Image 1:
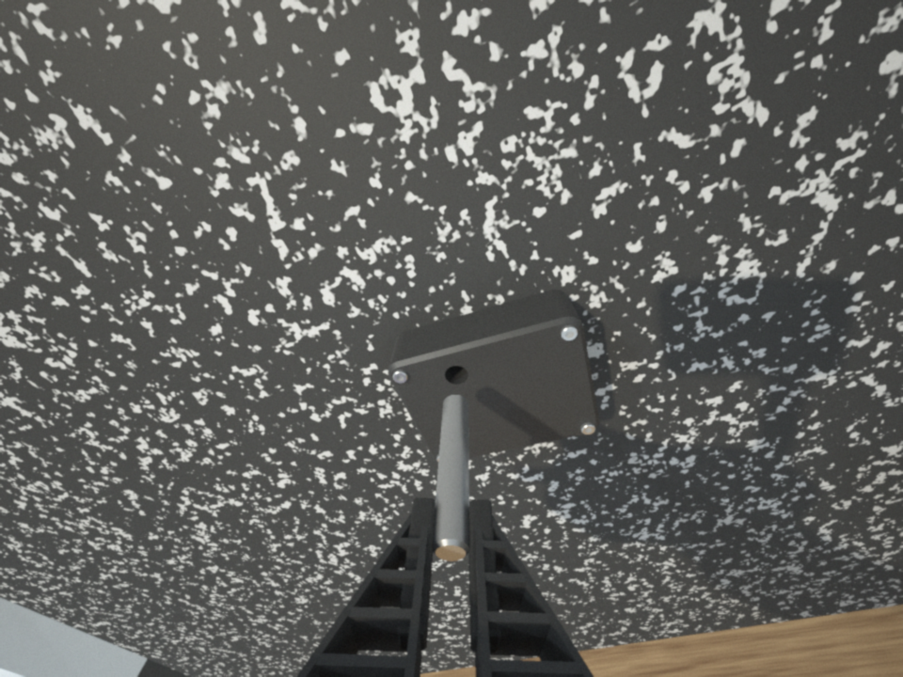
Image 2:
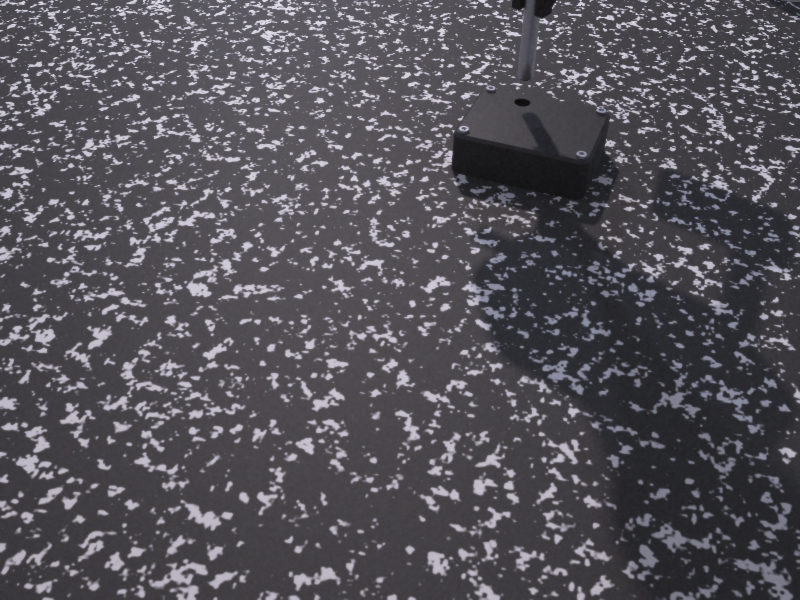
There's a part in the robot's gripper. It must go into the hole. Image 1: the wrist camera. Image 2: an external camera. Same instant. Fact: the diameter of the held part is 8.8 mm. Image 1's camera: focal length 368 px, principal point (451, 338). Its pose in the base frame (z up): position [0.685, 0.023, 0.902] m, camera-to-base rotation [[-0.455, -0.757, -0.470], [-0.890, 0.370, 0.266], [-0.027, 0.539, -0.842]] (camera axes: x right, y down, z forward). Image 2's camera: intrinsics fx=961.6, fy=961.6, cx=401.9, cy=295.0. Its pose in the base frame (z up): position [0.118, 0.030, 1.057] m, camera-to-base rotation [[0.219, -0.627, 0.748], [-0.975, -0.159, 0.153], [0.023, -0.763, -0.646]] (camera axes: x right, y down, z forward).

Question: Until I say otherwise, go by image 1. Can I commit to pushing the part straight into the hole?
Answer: Yes. It's lined up and straight, so guide it straight in.
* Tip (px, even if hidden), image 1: (455, 402)
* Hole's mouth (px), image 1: (456, 375)
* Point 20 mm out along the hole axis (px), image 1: (455, 411)
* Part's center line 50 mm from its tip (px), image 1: (450, 548)
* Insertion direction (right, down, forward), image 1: [0.03, -0.54, 0.84]
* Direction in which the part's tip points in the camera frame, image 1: [0.03, -0.54, 0.84]
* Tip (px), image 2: (525, 77)
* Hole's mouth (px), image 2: (522, 102)
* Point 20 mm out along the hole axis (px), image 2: (526, 70)
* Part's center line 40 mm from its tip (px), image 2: (532, 8)
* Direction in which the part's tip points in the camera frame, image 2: [-0.02, 0.77, 0.64]
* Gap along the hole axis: 15.3 mm
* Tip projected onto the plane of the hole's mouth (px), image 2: (522, 102)
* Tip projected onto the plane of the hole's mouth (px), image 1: (456, 375)

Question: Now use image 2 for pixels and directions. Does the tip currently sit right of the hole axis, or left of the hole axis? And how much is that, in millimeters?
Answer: 0.0 mm
